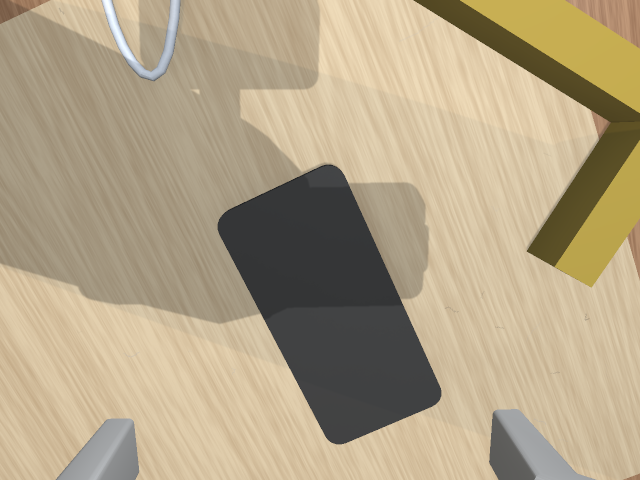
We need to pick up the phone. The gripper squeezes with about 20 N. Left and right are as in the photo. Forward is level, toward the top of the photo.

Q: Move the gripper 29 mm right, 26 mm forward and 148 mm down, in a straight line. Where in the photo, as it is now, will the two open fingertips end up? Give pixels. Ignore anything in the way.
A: (286, 223) and (446, 220)

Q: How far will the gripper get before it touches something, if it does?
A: About 134 mm
